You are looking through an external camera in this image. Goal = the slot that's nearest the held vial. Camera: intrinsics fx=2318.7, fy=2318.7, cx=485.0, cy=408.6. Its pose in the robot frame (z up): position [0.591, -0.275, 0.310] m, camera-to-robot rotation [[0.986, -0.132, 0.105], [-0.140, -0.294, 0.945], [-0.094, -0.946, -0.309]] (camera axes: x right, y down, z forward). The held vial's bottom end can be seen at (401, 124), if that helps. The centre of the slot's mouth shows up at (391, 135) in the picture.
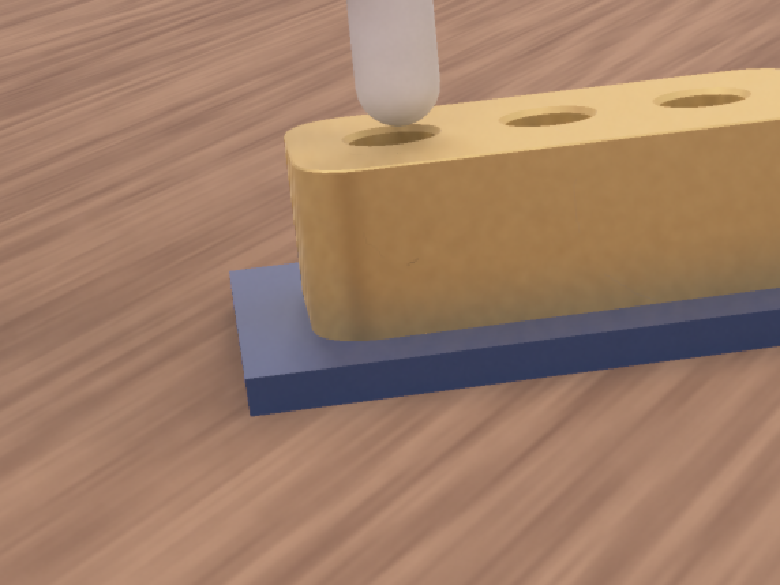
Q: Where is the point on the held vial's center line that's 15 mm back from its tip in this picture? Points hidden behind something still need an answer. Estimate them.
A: (392, 30)

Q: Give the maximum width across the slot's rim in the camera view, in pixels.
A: 88 px

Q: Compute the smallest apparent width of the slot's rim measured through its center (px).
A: 17 px

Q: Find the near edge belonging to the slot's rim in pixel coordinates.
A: (392, 143)

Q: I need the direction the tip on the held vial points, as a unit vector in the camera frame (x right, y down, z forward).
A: [0.09, 0.95, 0.30]

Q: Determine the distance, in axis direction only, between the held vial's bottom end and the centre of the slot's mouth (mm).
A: 1.2 mm

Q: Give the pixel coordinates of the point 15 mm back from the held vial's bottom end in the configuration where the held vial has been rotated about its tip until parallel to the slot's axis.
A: (391, 30)

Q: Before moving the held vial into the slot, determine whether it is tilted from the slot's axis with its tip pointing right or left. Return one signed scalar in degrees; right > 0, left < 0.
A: -1

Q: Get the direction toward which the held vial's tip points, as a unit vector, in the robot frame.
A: [-0.01, -0.01, -1.00]

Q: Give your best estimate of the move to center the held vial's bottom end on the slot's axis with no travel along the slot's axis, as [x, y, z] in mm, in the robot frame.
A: [-1.9, -1.1, 0.0]
